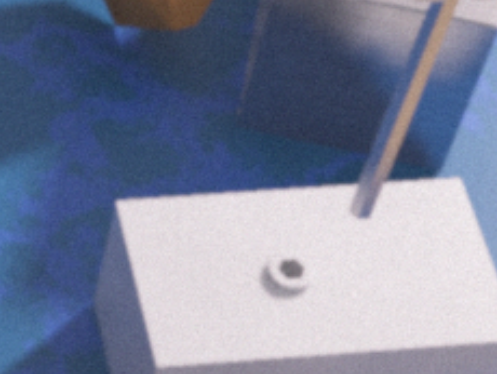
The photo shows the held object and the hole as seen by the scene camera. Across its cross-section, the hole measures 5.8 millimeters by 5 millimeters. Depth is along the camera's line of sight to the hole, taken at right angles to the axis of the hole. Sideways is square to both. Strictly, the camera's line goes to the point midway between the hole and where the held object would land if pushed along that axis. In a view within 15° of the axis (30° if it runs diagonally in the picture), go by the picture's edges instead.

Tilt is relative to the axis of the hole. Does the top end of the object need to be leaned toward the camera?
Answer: Yes

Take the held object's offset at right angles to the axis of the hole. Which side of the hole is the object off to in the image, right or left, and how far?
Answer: Right, 9 mm

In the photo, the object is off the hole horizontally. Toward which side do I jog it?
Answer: The left side

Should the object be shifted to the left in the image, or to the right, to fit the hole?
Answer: It should be shifted to the left.

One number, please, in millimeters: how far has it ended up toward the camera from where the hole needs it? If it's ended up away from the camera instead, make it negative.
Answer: +3 mm

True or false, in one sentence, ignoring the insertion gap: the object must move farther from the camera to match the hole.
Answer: True, it must move farther from the camera.
